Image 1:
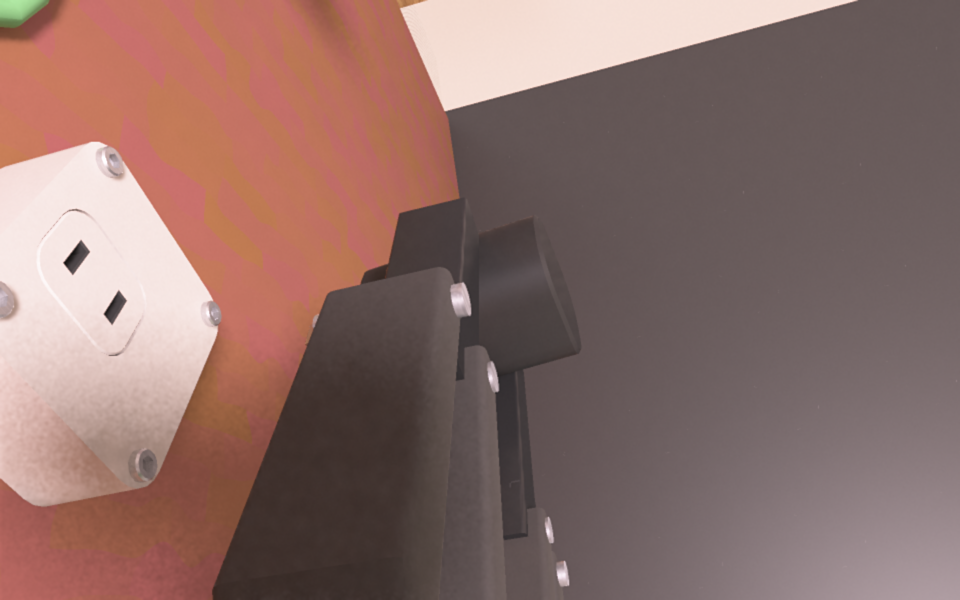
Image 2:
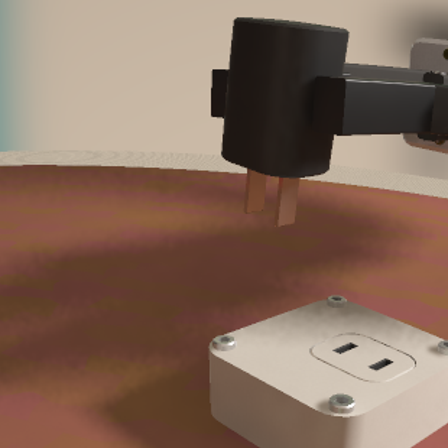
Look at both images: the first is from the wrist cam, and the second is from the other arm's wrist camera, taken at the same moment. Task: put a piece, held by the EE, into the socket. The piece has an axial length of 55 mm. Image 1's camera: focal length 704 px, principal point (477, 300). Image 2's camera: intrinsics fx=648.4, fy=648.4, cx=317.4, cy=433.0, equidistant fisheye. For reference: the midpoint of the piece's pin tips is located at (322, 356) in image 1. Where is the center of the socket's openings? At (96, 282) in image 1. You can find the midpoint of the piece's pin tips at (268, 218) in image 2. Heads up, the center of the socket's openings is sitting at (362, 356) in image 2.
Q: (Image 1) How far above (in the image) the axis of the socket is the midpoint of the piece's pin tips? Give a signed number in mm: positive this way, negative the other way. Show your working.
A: Tip at (322, 356), socket at (96, 282)
Gap along the axis ≈ 31.9 mm
Pushed straight in, it lands at (192, 385)
Its miss has a component of 120.4 px down in the image
Scale that way ≈ 4.72 px/mm
Offset = 120.4 / 4.72 = 25.5 mm
Final answer: -25.5

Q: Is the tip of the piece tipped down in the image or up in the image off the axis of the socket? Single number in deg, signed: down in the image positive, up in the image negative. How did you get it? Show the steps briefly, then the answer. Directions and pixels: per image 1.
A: Tip at (322, 356)
50 mm back along its center line: (536, 291)
If it were straight, that would be at (542, 309)
The difference has a component of 19.6 px up in the image
At about 4.78 px/mm, that's 19.6 / 4.78 = 4.1 mm
Its back end leans asin(4.1 / 50) = 5° that way, so its tip points down in the image
Final answer: 5

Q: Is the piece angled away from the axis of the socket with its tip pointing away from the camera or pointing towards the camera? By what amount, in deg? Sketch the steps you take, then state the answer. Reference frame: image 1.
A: Tip at (322, 356)
50 mm back along its center line: (536, 291)
If it were straight, that would be at (542, 309)
The difference has a component of 1.4 px towards the camera
At about 0.49 px/mm, that's 1.4 / 0.49 = 2.9 mm
Its back end leans asin(2.9 / 50) = 3° that way, so its tip points away from the camera
Final answer: Away, 3°

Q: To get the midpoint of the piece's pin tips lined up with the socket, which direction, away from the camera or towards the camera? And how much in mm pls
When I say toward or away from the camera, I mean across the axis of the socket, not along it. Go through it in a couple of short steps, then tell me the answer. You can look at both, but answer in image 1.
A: Image 1: tip at (322, 356), socket at (96, 282)
Image 2: tip at (268, 218), socket at (362, 356)
Let g be the gap along the axis, d the offset away from image 1's camera, and s the offset downward in image 1
s ≈ 25.5 mm
In image 1 it looks 37.8 mm out along the axis: 0.81 g + 0.59 d - 0.06 s = 37.8
In image 2 it looks -29.9 mm across the axis (right is positive): -0.95 d - 0.32 s = -29.9
Solving: g = 31.9 mm, d = 22.9 mm
Final answer: Towards, 22.9 mm
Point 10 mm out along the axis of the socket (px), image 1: (142, 271)
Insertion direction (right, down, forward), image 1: [-0.96, 0.21, 0.16]
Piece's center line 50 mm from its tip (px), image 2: (288, 41)
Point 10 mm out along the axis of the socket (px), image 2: (366, 322)
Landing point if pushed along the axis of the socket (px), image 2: (265, 321)

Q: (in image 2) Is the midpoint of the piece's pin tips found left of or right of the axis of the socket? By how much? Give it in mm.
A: Left, 28.3 mm

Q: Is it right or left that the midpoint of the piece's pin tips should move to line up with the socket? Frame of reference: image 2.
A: Right

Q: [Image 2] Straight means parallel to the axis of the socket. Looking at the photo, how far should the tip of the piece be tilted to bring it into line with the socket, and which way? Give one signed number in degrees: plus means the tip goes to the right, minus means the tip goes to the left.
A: 4°

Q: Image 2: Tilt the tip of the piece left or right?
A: Right
